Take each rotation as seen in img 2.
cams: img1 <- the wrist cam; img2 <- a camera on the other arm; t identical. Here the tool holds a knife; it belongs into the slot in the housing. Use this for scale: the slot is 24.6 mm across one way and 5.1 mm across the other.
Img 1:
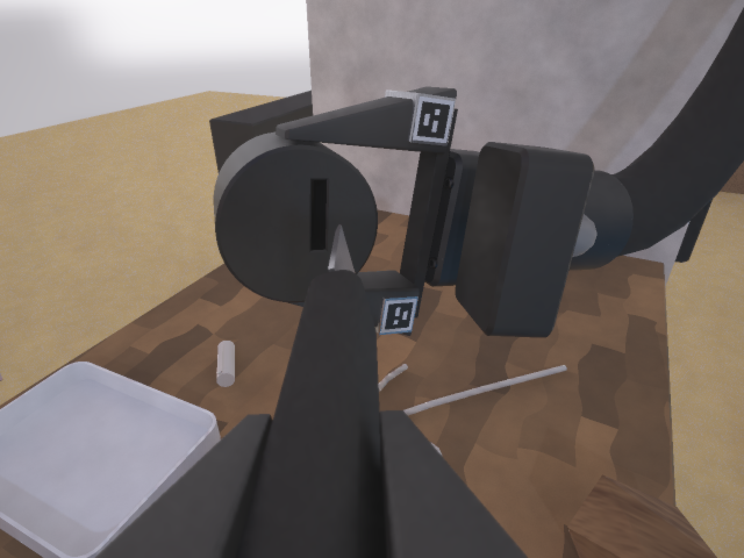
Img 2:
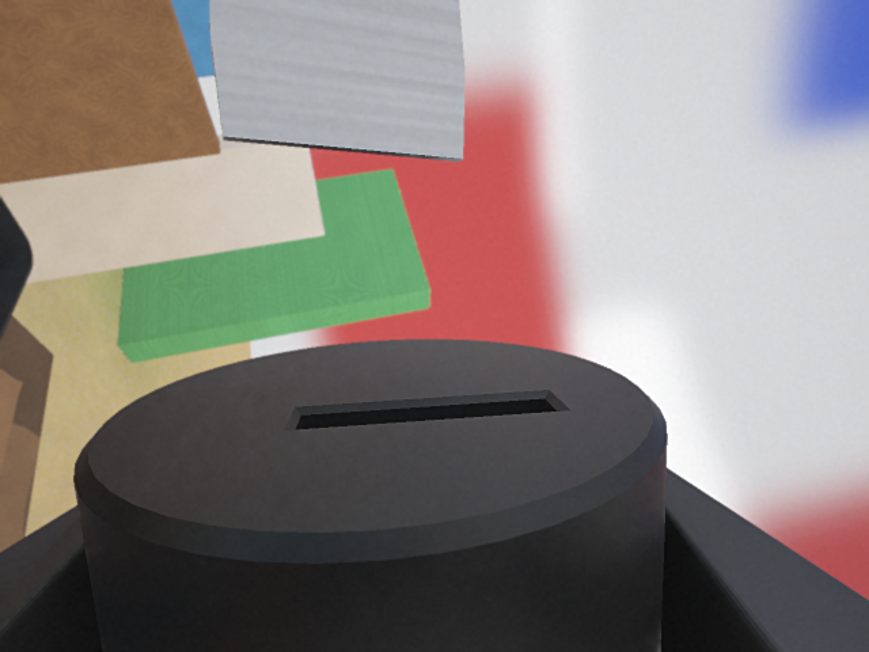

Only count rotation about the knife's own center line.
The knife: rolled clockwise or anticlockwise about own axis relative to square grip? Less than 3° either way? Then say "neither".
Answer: clockwise
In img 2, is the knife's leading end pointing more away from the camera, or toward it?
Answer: toward
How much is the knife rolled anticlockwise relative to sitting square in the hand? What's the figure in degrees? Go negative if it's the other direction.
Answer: -13
